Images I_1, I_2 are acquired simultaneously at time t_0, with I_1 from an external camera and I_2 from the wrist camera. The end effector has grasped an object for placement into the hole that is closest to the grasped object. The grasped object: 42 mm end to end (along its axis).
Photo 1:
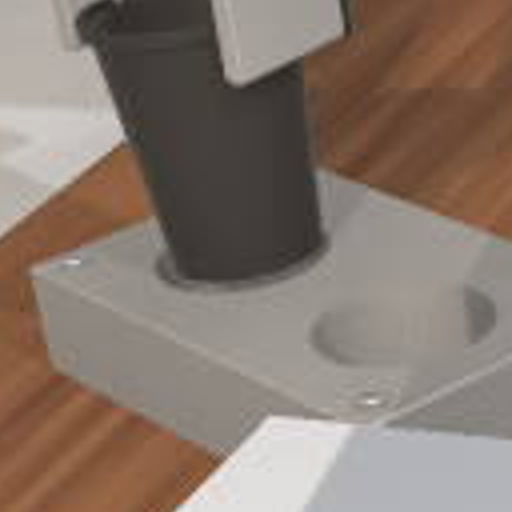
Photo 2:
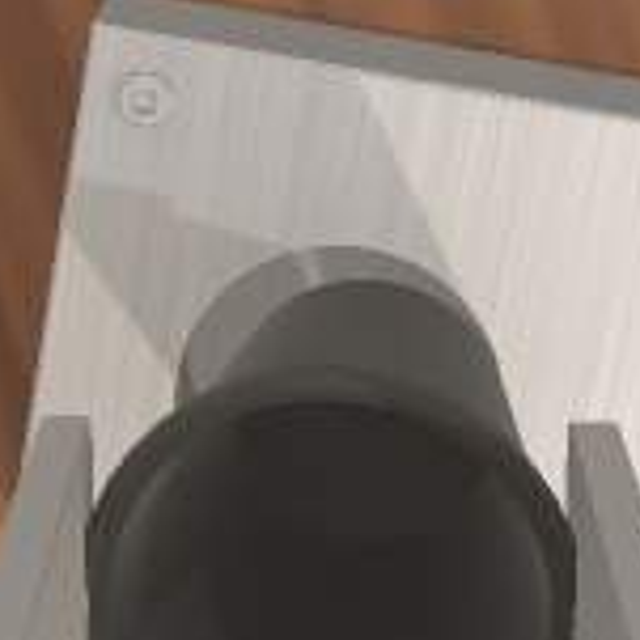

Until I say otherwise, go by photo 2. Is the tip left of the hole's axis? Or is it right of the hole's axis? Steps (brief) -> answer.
Tip at (366, 415), hole at (338, 404)
Gap along the axis ≈ 1.1 mm
Pushed straight in, it lands at (366, 410)
Its miss has a component of 27.6 px right
Scale that way ≈ 11.63 px/mm
Offset = 27.6 / 11.63 = 2.4 mm
Final answer: Right
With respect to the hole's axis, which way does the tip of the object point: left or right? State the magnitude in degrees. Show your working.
Tip at (366, 415)
30 mm back along its center line: (339, 554)
If it were straight, that would be at (371, 557)
The difference has a component of 31.6 px left
At about 13.74 px/mm, that's 31.6 / 13.74 = 2.3 mm
Its rear end leans asin(2.3 / 30) = 4° that way, so its tip points right
Final answer: 4° right
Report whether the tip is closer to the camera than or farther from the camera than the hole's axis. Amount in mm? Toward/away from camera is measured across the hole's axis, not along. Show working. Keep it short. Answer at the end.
Photo 2: tip at (366, 415), hole at (338, 404)
Photo 1: tip at (249, 252), hole at (242, 254)
Let g be the gap along the axis, d the offset away from photo 2's camera, and s the offset to the right in photo 2
s ≈ 2.4 mm
In photo 2 it looks 0.9 mm out along the axis: 0.34 g + 0.94 d - 0.02 s = 0.9
In photo 1 it looks 0.1 mm out along the axis: 0.92 g - 0.27 d - 0.29 s = 0.1
Solving: g = 1.0 mm, d = 0.6 mm
Final answer: 0.6 mm farther
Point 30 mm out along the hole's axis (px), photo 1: (209, 77)
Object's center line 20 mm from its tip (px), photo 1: (221, 133)
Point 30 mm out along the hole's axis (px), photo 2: (338, 544)
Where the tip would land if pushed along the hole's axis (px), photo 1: (250, 258)
